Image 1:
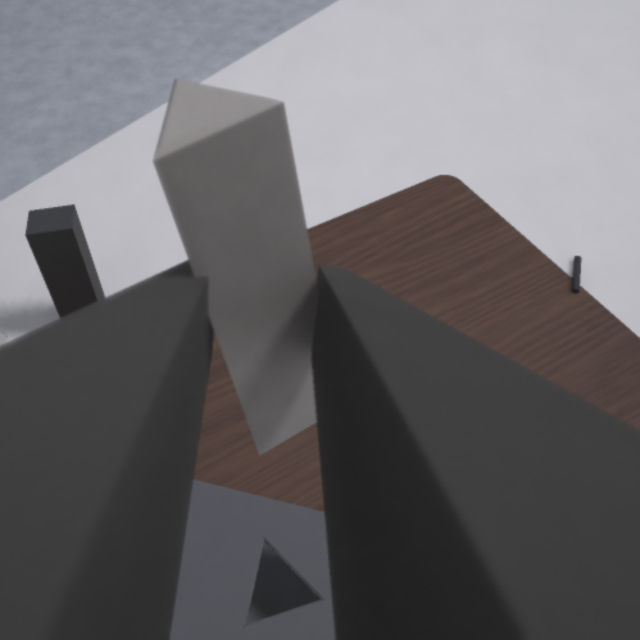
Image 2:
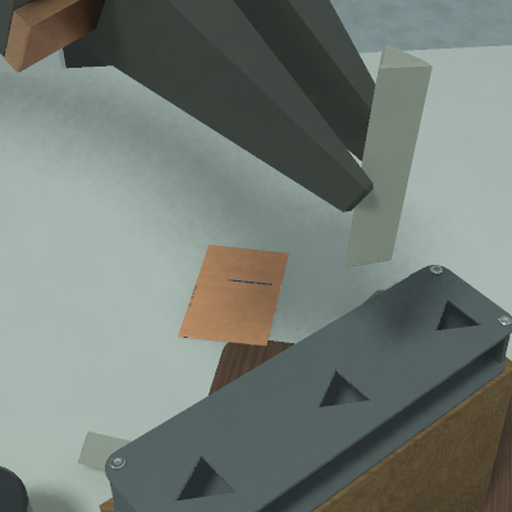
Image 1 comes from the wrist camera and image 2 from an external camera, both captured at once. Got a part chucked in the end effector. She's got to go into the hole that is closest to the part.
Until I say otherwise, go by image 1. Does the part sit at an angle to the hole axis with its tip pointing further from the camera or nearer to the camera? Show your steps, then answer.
If it were straight, the part would be seen about 28° from end-on
It's seen about 31° from end-on
Its upper end leans 31 - 28 = 3° further from the camera, so its tip points nearer to the camera
Final answer: nearer
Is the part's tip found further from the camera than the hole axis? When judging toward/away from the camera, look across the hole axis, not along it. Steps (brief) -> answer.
Image 1: tip at (288,413), hole at (276,586)
Image 2: tip at (361,256), hole at (342,391)
Let g be the gap along the axis, d the offset away from image 1's camera, and s the offset to the right in image 1
s ≈ 4.7 mm
In image 1 it looks 27.4 mm out along the axis: 0.27 g + 0.96 d - 0.04 s = 27.4
In image 2 it looks 43.9 mm out along the axis: 0.65 g - 0.38 d - 0.66 s = 43.9
Solving: g = 76.5 mm, d = 7.2 mm
Final answer: yes
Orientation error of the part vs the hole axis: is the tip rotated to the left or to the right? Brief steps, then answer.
Tip at (288,413)
50 mm back along its center line: (235,227)
If it were straight, that would be at (281,231)
The difference has a component of 45.9 px to the left
At about 7.18 px/mm, that's 45.9 / 7.18 = 6.4 mm
Its upper end leans asin(6.4 / 50) = 7° that way, so its tip points to the right
Final answer: right
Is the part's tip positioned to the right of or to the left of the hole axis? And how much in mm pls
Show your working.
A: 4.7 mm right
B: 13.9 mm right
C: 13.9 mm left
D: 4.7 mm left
Tip at (288,413), hole at (276,586)
Gap along the axis ≈ 76.5 mm
Pushed straight in, it lands at (292,556)
Its miss has a component of 17.8 px to the right
Scale that way ≈ 3.79 px/mm
Offset = 17.8 / 3.79 = 4.7 mm
Final answer: A
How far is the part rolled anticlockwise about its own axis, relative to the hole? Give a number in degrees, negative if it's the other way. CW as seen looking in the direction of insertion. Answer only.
+11
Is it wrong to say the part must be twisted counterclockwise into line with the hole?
Yes
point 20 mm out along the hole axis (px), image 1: (274,559)
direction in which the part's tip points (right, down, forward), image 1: [0.19, 0.75, 0.63]
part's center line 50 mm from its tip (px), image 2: (386,121)
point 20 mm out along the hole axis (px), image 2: (344,356)
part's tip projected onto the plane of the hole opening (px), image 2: (350,407)
